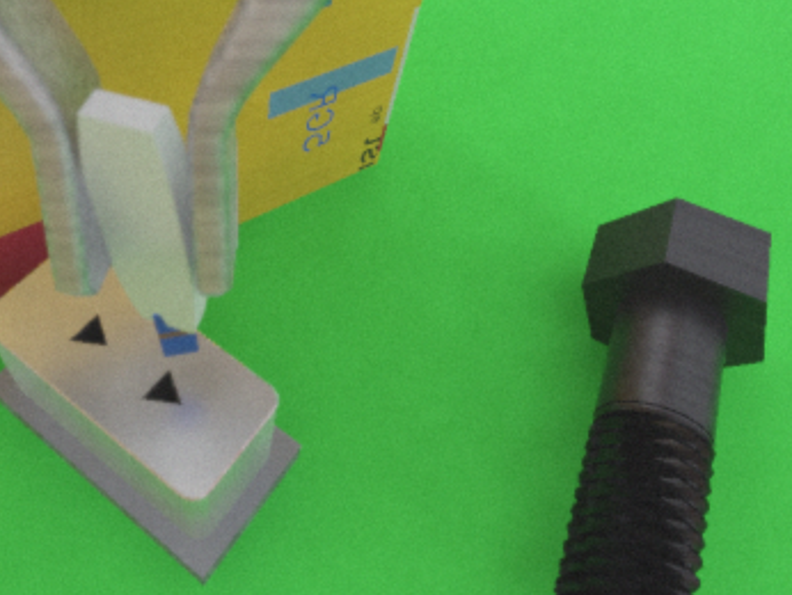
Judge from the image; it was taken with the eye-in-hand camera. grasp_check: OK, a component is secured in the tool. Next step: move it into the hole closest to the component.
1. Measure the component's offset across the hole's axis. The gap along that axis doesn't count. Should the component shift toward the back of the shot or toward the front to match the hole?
Toward the front
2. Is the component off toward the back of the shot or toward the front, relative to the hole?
Toward the back
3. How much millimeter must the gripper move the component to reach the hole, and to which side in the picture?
3.4 mm to the left
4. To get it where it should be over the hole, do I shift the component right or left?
left
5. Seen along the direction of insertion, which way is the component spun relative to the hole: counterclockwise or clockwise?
It's spun counterclockwise.
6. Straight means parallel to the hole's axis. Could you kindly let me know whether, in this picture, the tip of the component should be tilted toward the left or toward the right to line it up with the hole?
The tip should be tilted toward the left.
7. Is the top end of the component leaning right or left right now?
Left
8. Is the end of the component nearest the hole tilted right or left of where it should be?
right
